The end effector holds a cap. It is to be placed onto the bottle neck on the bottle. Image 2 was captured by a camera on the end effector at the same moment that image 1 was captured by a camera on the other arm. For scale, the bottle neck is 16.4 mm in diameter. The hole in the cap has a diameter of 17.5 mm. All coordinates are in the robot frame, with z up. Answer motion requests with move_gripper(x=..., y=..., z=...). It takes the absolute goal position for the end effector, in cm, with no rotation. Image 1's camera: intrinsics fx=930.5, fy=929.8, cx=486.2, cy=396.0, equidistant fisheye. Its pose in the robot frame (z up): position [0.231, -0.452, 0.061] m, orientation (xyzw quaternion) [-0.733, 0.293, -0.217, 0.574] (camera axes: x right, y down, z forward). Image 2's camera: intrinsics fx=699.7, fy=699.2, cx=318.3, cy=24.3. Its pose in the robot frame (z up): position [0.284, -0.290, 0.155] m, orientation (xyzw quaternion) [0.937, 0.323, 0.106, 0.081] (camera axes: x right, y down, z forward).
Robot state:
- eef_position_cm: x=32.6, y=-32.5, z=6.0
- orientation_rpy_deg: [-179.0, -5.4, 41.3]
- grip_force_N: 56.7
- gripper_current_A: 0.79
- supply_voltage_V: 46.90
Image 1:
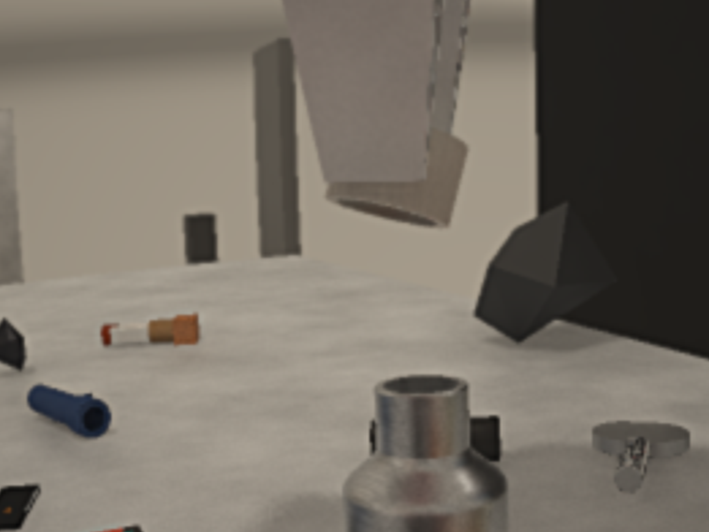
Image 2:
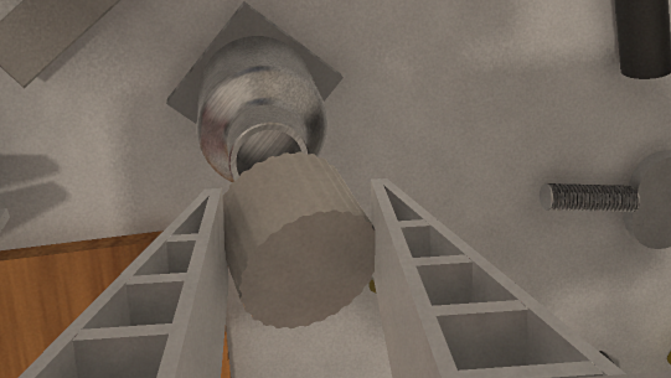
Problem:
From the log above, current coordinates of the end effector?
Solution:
x=32.6, y=-32.5, z=6.0
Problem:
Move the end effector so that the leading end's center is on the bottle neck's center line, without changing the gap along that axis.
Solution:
move_gripper(x=32.9, y=-32.9, z=6.0)
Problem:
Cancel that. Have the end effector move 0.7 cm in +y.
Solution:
move_gripper(x=32.6, y=-31.8, z=6.0)
